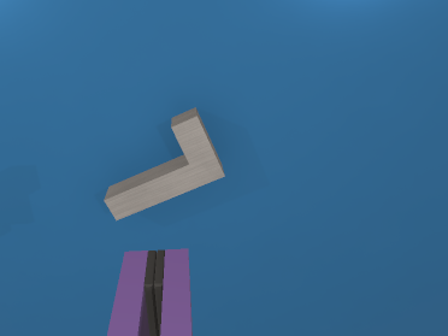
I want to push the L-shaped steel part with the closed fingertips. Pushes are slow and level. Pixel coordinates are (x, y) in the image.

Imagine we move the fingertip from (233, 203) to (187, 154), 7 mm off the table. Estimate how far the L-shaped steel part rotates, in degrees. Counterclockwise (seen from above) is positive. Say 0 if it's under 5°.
30
